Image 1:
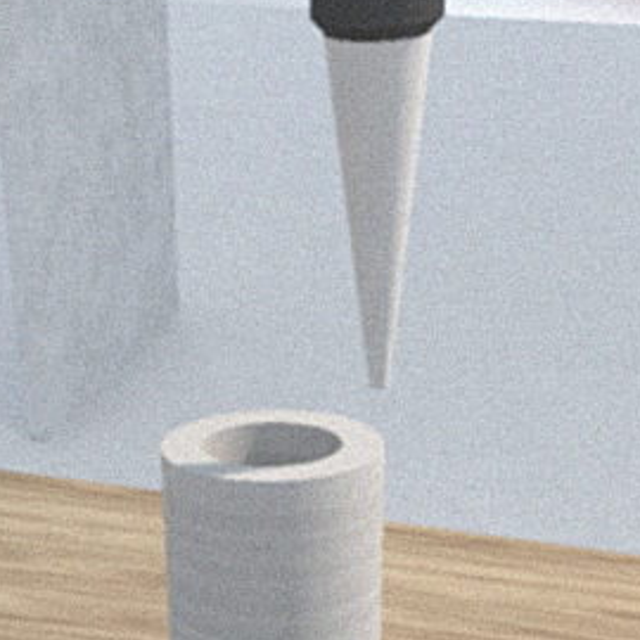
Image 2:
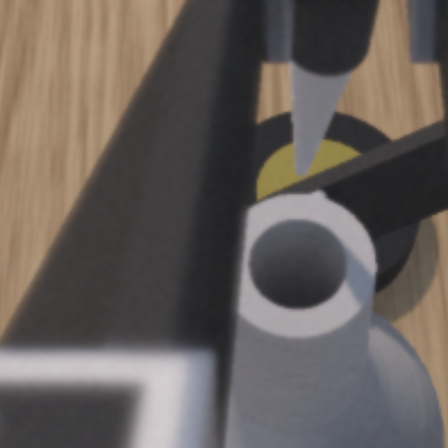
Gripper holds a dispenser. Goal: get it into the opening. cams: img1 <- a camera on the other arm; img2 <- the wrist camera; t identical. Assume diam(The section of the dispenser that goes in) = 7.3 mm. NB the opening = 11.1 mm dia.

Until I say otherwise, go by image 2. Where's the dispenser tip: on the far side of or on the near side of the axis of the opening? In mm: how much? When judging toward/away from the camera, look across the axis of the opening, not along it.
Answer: 8.7 mm to the far side
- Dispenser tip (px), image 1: (378, 385)
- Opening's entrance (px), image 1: (272, 443)
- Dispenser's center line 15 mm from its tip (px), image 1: (377, 179)
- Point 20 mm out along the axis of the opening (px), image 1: (269, 176)
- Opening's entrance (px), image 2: (297, 263)
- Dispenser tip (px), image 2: (301, 170)
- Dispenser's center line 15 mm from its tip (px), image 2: (315, 97)
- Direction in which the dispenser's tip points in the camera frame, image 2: [-0.09, 0.65, 0.76]
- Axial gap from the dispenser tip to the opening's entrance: 5.4 mm
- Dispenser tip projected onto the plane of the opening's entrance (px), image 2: (300, 194)
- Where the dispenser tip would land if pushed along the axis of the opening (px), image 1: (377, 455)
